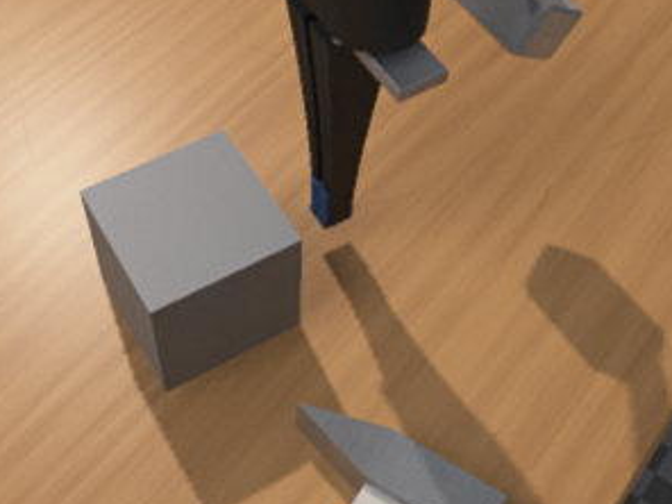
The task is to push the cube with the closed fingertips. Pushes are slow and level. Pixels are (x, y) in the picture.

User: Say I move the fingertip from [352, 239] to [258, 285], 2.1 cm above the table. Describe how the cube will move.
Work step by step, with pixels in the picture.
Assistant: In the picture, it goes mostly left.
The center of mass is at [194, 260]. Projected to the push's height, it's at [196, 272].
The push's line passes below the center of mass.
Pushing left, below the center of mass, turns it clockwise.
Answer: It slides, and turns clockwise by about 10° (seen from above).
